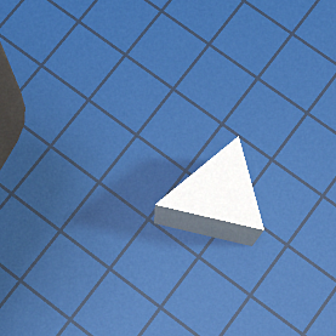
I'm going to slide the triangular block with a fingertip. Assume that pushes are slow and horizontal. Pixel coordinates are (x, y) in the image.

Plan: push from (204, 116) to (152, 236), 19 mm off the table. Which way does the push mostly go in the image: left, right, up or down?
down

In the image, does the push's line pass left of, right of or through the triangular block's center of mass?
Left of it

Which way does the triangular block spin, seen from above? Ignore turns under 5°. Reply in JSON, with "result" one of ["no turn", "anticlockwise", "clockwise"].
{"result": "anticlockwise"}
